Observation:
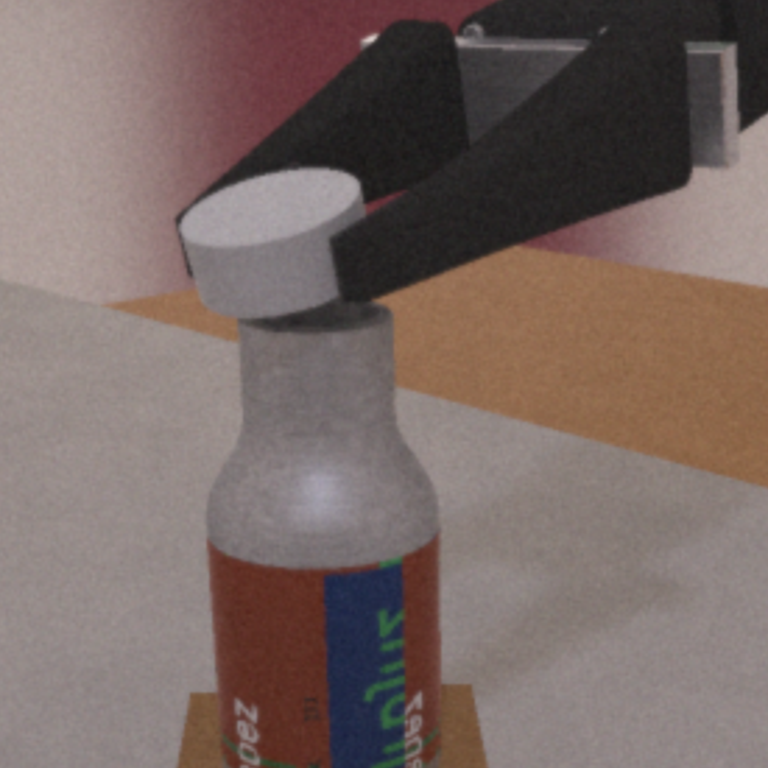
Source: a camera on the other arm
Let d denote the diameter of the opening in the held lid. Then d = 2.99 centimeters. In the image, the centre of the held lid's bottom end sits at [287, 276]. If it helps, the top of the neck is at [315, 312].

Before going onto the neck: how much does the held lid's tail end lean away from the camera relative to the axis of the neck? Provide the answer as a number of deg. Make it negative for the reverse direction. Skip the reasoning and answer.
-12.4
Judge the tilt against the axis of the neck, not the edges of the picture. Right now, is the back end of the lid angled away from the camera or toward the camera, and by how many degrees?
Toward the camera, 12.4 degrees
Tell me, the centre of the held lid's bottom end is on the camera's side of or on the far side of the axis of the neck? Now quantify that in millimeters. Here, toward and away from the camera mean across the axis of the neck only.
Unclear from this view: somewhere between 13.0 mm to the camera's side and 2.0 mm to the camera's side. I'd look again from closer, or from another side.
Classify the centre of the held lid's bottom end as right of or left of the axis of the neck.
left
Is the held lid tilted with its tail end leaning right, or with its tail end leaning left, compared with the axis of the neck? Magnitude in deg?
left, 11.3°
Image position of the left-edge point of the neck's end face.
[240, 314]
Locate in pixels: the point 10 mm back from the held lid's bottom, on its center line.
[274, 225]
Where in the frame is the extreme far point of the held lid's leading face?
[283, 243]
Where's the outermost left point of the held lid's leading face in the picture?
[200, 295]
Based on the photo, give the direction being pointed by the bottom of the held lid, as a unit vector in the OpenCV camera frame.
[0.19, 0.79, 0.58]
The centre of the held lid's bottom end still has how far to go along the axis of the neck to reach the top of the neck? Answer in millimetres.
7.7 mm
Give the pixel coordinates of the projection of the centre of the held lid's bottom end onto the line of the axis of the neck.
[313, 270]
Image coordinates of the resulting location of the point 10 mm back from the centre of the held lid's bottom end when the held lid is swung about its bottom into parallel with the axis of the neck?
[285, 220]
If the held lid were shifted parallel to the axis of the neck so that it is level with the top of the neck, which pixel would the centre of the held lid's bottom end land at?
[289, 319]
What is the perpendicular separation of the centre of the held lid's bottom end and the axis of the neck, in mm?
6.9 mm
